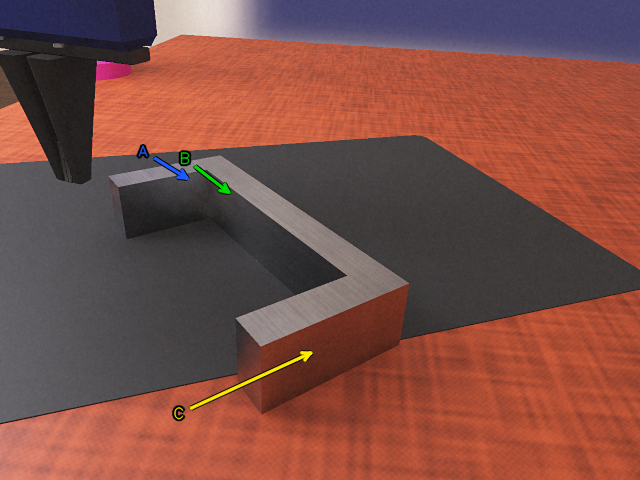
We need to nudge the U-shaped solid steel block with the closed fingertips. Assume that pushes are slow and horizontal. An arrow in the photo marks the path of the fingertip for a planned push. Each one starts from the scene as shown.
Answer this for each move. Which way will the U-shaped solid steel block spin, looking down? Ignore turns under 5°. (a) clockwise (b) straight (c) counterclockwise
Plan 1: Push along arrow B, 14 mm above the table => b
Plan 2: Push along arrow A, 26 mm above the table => b
